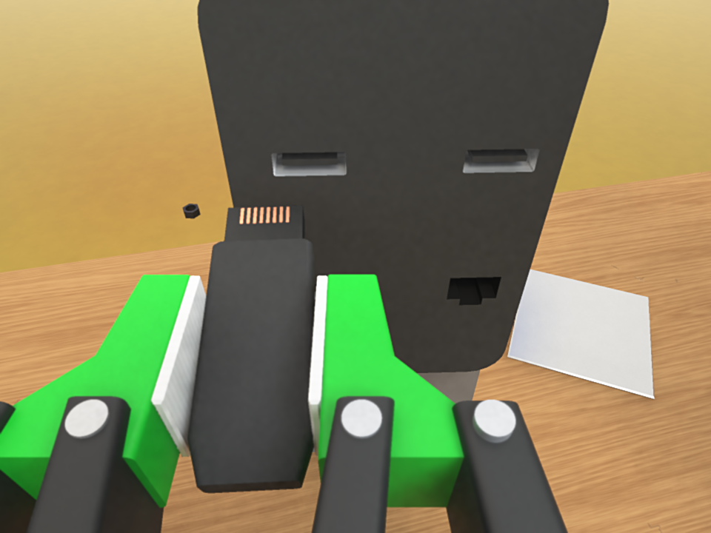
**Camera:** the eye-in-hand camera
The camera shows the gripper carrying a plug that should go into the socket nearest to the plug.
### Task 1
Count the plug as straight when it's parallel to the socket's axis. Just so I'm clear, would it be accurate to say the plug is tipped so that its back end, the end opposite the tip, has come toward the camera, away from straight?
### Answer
No
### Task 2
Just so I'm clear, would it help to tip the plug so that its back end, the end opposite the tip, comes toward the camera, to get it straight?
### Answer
Yes
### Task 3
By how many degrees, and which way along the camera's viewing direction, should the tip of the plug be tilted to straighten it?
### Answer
14° away from the camera
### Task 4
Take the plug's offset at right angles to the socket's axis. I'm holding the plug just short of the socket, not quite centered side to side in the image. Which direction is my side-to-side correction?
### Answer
Rightward.
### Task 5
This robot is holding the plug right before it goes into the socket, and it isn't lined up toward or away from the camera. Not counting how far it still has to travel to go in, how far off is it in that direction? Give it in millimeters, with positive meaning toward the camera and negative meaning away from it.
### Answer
-5.7 mm
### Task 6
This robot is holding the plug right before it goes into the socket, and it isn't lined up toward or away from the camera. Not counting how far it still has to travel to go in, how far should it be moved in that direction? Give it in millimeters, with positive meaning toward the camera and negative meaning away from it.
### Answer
+5.7 mm
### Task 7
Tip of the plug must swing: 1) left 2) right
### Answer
2
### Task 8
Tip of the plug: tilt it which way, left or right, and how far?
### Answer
4° to the right
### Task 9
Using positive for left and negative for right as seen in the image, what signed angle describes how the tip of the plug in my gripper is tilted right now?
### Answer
4°
